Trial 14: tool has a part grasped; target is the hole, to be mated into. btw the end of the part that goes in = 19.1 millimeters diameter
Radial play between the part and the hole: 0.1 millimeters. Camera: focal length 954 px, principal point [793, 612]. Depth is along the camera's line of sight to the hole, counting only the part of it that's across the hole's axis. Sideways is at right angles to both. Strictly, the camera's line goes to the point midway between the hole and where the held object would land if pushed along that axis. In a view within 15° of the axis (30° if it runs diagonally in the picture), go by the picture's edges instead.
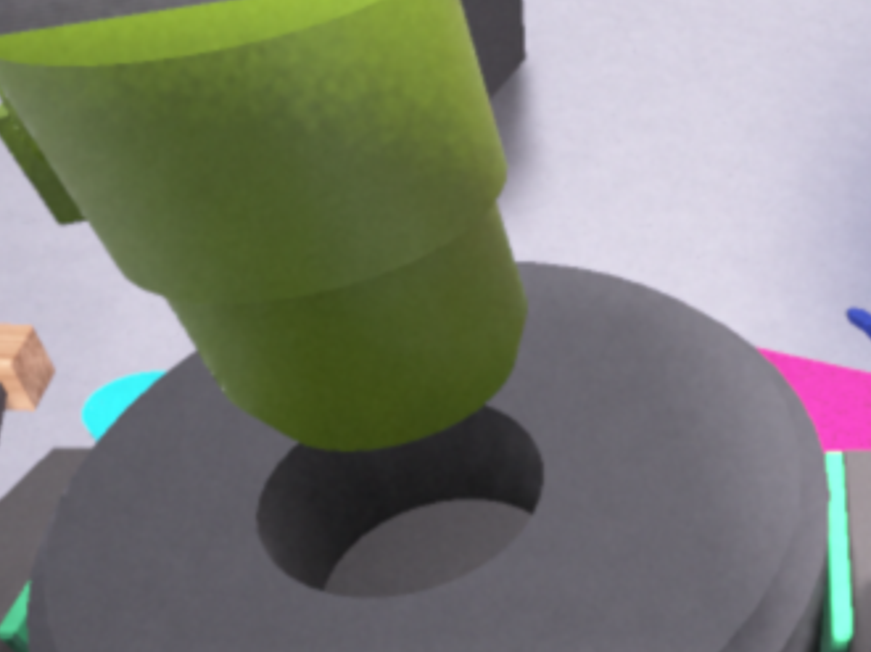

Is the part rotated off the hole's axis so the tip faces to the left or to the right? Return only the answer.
right
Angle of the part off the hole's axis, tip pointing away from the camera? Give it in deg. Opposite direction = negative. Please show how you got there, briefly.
If it were straight, the part would be seen about 53° from end-on
It's seen about 60° from end-on
Its tail end leans 60 - 53 = 7° further from the camera, so its tip points nearer to the camera
Final answer: -7
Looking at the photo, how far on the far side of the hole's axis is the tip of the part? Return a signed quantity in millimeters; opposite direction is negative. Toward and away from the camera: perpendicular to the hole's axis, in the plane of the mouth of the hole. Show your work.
Tip at [394, 371], hole at [403, 488]
Gap along the axis ≈ 7.8 mm
Pushed straight in, it lands at [428, 457]
Its miss has a component of 21.1 px further from the camera
Scale that way ≈ 9.77 px/mm
Offset = 21.1 / 9.77 = 2.2 mm
Final answer: 2.2
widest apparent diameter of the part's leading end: 256 px
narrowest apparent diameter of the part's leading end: 132 px
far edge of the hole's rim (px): [370, 404]
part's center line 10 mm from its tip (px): [328, 224]
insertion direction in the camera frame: [-0.02, 0.60, 0.80]
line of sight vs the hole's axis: 48°
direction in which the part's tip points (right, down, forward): [0.06, 0.65, 0.75]
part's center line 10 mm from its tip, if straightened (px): [339, 231]
